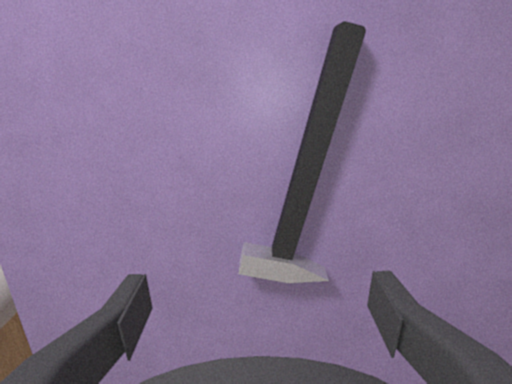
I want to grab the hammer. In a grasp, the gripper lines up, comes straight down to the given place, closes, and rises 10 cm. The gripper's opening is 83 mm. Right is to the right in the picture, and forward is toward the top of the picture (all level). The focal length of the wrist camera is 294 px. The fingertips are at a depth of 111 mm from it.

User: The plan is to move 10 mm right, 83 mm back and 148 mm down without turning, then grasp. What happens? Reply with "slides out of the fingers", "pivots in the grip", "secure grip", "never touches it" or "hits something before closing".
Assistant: secure grip

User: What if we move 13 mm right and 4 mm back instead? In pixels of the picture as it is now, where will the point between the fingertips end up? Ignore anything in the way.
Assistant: (293, 298)

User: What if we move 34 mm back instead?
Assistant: (258, 354)
